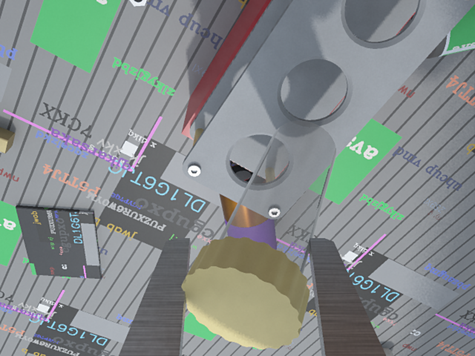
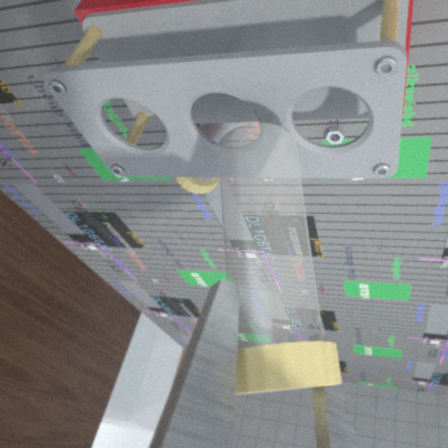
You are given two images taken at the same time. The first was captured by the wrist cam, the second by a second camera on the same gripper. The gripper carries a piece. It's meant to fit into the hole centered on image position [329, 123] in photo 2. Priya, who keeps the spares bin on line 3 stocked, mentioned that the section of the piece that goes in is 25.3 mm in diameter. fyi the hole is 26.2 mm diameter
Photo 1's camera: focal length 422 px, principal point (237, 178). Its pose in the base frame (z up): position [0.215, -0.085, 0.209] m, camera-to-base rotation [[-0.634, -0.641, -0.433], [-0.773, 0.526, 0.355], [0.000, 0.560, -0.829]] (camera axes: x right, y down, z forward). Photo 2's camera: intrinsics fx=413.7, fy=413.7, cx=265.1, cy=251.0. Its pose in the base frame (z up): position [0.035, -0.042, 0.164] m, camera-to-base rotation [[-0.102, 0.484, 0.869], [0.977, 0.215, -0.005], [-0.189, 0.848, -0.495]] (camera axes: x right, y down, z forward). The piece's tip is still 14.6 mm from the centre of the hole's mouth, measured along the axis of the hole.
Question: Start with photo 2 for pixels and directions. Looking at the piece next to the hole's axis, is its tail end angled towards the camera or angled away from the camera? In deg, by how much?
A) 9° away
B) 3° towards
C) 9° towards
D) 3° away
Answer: A
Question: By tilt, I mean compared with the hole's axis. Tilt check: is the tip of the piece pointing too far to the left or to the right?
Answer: left
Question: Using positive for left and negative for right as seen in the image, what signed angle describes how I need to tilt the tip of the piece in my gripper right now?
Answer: -17°
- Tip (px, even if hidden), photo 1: (303, 148)
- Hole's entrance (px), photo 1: (259, 162)
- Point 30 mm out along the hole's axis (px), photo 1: (263, 205)
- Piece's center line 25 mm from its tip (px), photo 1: (287, 187)
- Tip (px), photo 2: (256, 144)
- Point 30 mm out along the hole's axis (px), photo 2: (317, 191)
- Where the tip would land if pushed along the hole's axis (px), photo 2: (264, 114)
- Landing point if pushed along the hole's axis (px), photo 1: (298, 130)
